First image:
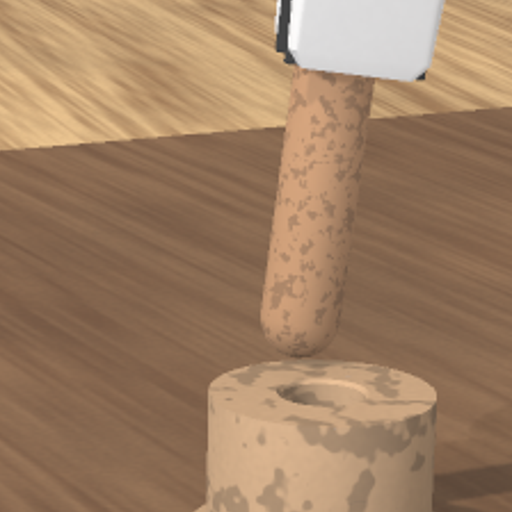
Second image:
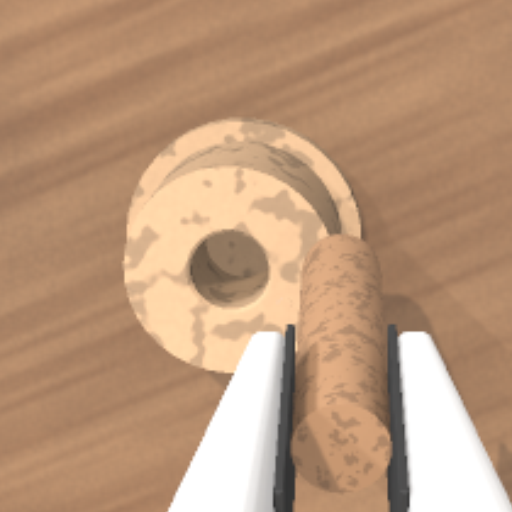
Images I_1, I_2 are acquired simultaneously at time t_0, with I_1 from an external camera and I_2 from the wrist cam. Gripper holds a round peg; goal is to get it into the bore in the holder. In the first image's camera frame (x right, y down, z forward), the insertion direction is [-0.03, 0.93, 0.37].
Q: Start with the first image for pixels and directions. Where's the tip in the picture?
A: [294, 355]
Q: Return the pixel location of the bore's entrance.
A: [322, 392]
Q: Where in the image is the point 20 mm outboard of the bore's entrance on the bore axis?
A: [329, 176]
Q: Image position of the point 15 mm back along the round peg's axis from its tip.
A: [316, 200]
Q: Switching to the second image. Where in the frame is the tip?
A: [341, 259]
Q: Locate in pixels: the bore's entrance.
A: [229, 271]
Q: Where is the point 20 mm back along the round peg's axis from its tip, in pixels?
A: [341, 343]
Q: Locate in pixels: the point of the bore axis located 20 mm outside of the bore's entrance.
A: [203, 332]
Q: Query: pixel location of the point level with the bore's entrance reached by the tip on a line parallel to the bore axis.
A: [341, 258]
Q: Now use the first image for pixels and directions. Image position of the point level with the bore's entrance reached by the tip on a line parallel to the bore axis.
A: [294, 358]
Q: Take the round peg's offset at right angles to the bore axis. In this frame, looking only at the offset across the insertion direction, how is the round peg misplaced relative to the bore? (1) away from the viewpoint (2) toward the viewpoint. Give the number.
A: 1
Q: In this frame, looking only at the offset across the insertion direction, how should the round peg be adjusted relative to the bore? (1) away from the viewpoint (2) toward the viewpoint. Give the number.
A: 2
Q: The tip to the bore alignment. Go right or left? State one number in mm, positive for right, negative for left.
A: 2.7
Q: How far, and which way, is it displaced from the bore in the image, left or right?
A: 2.7 mm left
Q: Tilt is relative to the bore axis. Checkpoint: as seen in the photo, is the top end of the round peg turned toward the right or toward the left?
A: right
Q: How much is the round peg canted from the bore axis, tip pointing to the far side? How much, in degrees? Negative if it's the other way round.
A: -3
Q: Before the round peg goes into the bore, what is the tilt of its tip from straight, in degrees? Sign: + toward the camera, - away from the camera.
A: +3°
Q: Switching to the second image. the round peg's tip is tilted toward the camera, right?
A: yes
